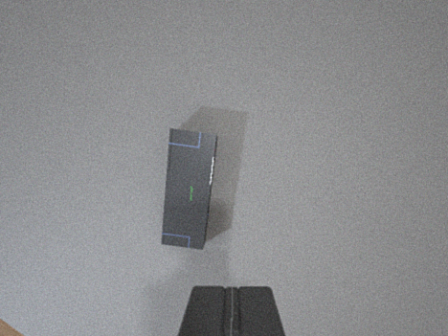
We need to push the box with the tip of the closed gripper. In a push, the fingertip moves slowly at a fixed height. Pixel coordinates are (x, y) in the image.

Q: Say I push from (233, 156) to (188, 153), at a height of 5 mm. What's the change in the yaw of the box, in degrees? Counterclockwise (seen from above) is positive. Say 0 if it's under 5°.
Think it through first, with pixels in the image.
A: In the image, it goes mostly left.
The center of mass is at (189, 190).
The push's line passes above the center of mass.
Pushing left, above the center of mass, turns it counterclockwise.
Answer: 33
